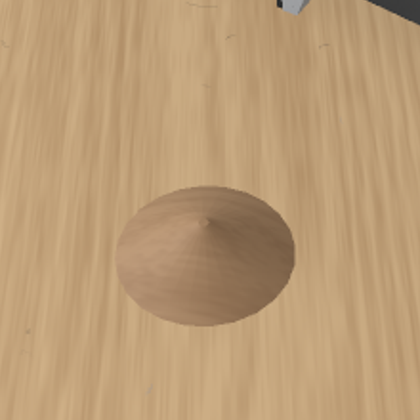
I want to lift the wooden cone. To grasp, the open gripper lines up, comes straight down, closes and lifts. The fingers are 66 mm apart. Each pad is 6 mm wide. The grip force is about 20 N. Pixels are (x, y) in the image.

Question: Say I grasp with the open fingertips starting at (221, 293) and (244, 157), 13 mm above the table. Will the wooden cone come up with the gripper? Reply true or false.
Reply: false
